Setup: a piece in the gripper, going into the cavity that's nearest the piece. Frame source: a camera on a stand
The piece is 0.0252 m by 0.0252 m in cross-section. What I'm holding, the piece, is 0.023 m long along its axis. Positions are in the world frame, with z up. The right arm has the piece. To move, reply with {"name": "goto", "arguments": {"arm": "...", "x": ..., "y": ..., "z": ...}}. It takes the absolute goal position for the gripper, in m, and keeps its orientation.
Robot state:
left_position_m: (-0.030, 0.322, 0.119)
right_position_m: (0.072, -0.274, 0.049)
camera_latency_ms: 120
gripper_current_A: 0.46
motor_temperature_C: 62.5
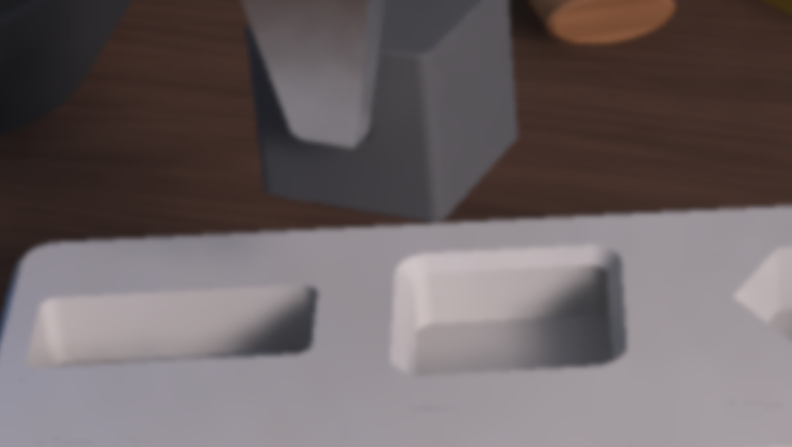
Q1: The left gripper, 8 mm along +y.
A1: {"name": "goto", "arguments": {"arm": "left", "x": -0.030, "y": 0.330, "z": 0.119}}
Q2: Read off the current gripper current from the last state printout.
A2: 0.46 A
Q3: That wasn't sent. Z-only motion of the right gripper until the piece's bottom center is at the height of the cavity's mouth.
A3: {"name": "goto", "arguments": {"arm": "right", "x": 0.072, "y": -0.274, "z": 0.025}}
